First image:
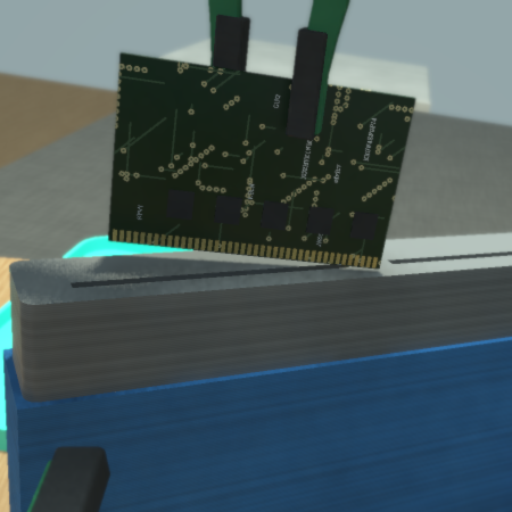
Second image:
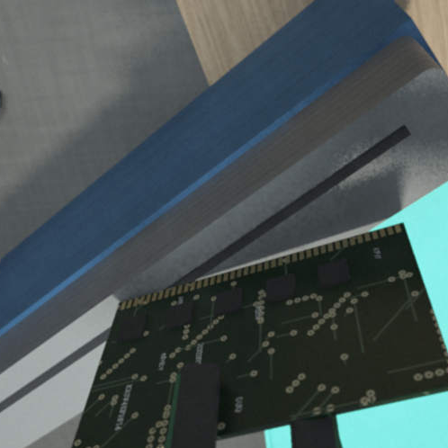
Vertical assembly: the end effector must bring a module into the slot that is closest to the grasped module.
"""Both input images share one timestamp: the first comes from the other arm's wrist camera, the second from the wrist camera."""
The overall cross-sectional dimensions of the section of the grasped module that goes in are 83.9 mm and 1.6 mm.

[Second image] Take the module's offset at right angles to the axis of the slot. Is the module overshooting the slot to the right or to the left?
left
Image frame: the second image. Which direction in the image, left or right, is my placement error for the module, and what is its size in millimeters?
Left, 4.7 mm
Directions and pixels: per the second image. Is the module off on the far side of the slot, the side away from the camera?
Yes
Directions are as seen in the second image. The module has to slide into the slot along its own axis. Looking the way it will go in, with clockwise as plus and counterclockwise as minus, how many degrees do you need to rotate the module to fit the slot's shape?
-18°
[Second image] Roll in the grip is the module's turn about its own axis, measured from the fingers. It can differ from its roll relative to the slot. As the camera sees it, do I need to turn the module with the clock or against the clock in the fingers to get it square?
with
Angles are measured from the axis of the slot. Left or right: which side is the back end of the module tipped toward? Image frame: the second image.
Left
